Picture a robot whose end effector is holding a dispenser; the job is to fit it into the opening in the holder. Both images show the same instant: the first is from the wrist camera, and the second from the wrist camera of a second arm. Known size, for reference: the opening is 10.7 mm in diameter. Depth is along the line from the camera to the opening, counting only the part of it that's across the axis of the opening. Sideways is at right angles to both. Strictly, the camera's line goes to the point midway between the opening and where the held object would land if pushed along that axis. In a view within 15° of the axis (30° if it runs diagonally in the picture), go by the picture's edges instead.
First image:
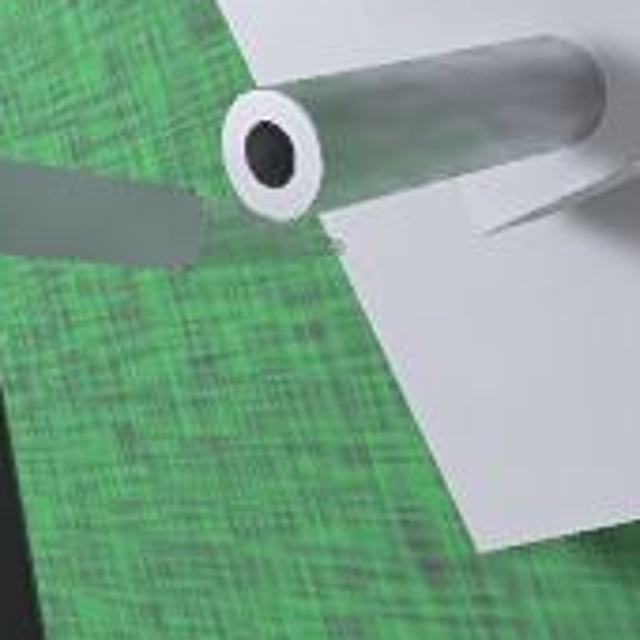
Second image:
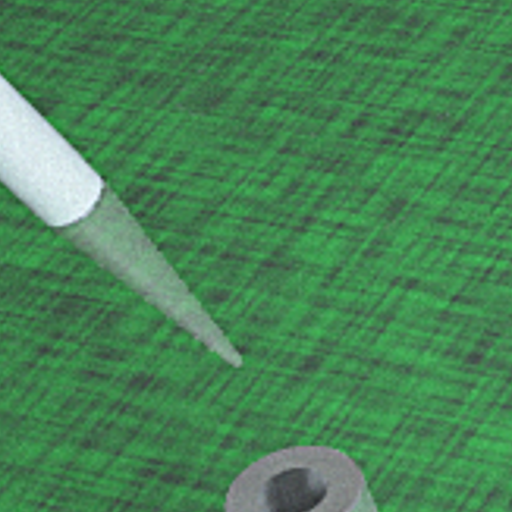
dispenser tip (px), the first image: (339, 248)
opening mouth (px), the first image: (269, 154)
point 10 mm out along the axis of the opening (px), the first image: (222, 165)
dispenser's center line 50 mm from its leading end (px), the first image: (96, 218)
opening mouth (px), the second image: (292, 492)
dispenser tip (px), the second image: (237, 362)
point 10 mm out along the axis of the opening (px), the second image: (271, 443)
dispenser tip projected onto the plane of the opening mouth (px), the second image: (256, 405)
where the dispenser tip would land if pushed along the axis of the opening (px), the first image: (380, 236)

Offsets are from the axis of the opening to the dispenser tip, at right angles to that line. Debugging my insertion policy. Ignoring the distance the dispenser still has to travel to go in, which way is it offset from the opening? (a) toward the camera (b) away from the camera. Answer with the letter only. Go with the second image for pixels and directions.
b

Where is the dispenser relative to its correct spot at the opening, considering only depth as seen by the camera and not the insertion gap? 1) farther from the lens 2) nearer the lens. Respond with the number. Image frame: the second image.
1

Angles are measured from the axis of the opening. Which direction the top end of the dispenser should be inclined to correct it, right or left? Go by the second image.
It should be inclined to the right.

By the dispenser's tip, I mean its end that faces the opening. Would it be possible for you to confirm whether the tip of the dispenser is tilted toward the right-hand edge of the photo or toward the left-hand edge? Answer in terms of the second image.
It is tilted toward the right-hand edge.
